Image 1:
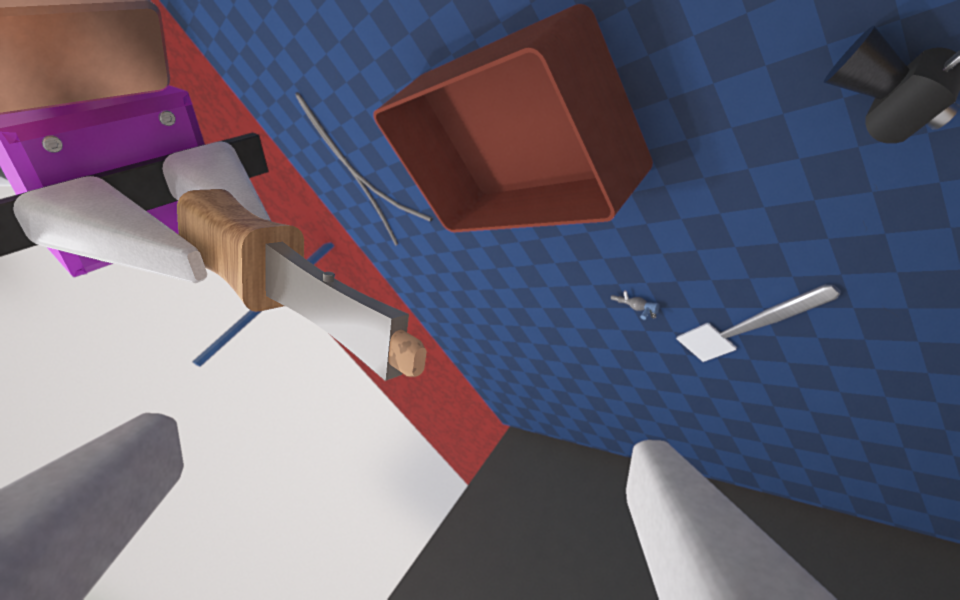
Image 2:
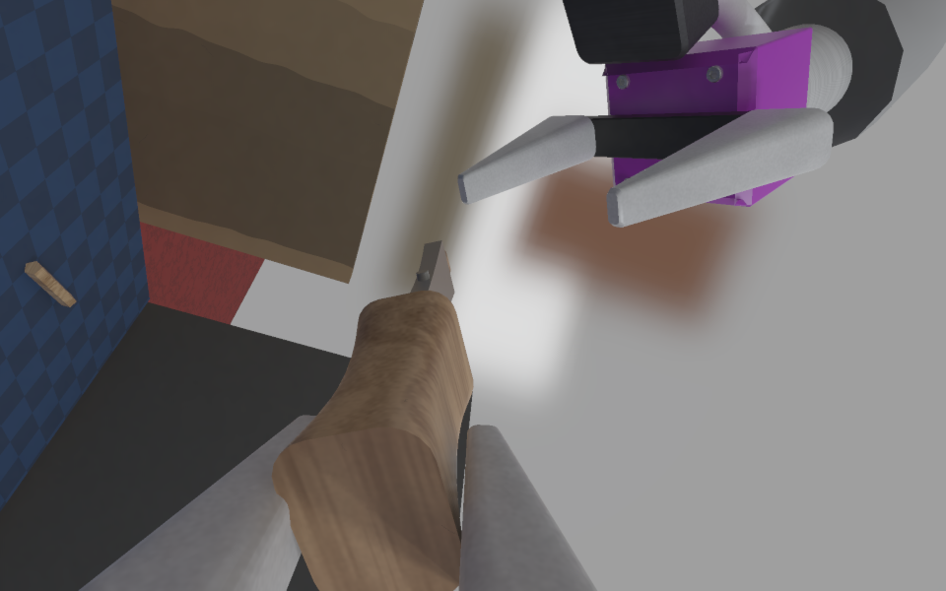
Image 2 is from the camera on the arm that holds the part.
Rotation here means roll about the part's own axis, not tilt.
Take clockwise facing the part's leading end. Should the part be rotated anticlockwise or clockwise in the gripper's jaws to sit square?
Anticlockwise
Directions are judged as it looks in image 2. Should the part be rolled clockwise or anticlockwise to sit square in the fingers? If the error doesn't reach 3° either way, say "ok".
Clockwise
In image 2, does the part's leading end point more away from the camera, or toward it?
Away
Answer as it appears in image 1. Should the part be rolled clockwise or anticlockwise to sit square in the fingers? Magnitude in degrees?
15° anticlockwise
